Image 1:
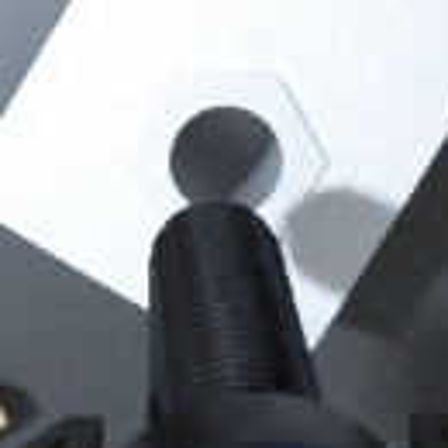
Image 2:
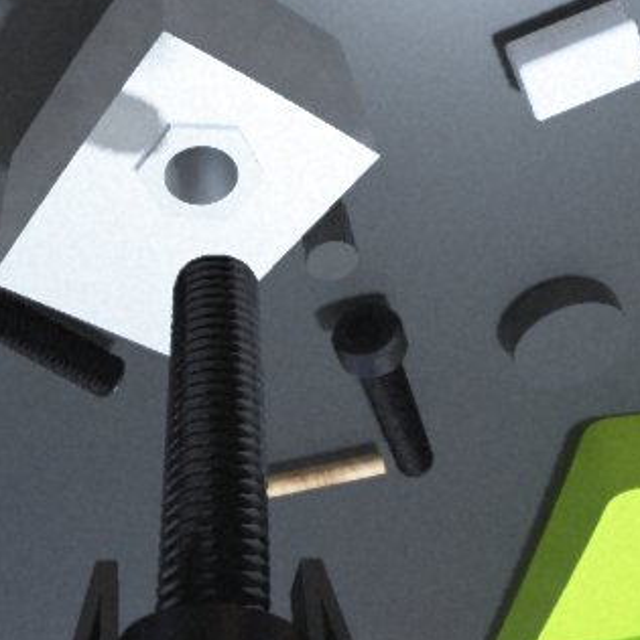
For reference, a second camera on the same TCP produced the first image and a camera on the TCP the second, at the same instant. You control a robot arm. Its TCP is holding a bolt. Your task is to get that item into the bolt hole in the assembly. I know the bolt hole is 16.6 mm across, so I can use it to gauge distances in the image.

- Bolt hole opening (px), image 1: [226, 161]
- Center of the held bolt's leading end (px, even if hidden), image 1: [215, 259]
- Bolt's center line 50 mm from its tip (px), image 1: [236, 419]
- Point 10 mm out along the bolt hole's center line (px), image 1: [224, 173]
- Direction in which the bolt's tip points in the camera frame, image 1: [-0.04, -0.04, 1.00]
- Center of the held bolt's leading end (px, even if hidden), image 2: [216, 285]
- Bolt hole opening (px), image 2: [201, 176]
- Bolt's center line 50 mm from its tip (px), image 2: [214, 503]
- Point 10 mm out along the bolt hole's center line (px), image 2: [203, 204]
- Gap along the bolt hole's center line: 40.7 mm
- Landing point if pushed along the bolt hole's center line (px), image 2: [205, 156]
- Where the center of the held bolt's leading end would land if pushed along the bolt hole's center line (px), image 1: [221, 197]
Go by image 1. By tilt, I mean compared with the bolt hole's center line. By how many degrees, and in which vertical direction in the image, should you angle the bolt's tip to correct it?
4.0° down
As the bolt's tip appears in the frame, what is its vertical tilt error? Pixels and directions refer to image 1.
Tip tilted up
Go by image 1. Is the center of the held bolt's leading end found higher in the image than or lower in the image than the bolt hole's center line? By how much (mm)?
Lower, 5.3 mm
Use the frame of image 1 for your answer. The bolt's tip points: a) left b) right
a
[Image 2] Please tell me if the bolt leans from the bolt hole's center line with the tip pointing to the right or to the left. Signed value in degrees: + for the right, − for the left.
2.9
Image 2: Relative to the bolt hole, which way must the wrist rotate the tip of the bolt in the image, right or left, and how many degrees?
Left, 2.9 degrees
